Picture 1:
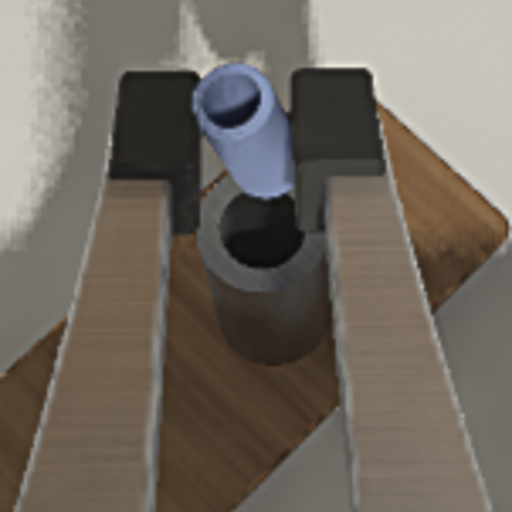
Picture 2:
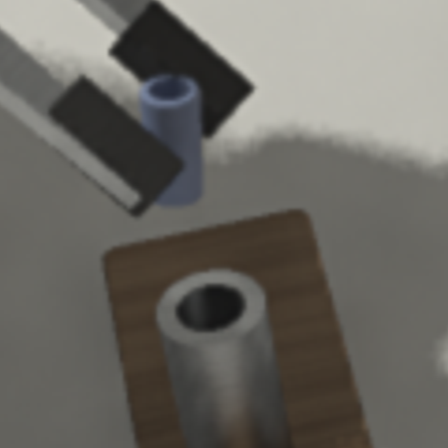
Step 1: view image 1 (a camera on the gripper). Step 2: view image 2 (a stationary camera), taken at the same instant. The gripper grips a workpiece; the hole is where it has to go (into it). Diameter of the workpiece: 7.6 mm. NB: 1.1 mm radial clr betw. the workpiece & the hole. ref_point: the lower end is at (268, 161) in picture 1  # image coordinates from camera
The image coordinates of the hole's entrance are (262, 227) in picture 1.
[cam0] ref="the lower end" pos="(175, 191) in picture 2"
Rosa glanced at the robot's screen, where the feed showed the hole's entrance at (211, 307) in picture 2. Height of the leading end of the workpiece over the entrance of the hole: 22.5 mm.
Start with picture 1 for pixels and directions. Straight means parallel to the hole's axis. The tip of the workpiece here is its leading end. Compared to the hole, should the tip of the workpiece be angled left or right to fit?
Left.
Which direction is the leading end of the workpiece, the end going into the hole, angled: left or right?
right
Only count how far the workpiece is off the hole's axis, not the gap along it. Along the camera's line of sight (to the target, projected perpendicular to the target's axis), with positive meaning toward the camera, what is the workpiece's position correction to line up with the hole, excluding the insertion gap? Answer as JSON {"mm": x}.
{"mm": -1}
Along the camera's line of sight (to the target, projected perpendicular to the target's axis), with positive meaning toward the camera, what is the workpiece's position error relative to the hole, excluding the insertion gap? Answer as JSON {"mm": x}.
{"mm": 1}
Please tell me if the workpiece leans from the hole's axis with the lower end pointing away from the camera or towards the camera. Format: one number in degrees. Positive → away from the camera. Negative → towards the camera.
-1
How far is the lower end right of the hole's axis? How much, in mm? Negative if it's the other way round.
1
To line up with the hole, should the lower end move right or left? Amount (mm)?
Left, 1 mm
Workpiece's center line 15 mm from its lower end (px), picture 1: (233, 103)
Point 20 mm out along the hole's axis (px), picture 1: (254, 165)
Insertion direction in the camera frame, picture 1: [0.05, 0.39, 0.92]
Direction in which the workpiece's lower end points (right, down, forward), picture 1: [0.22, 0.38, 0.90]
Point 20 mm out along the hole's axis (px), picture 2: (188, 200)
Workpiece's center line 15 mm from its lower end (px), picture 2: (169, 95)
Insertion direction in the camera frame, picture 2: [0.03, 0.75, 0.67]
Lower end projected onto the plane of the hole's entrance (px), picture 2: (201, 313)
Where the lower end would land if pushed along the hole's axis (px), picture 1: (276, 232)
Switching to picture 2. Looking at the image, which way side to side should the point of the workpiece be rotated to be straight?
Right
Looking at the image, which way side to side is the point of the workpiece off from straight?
Left
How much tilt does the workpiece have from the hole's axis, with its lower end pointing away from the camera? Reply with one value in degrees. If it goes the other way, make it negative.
-7
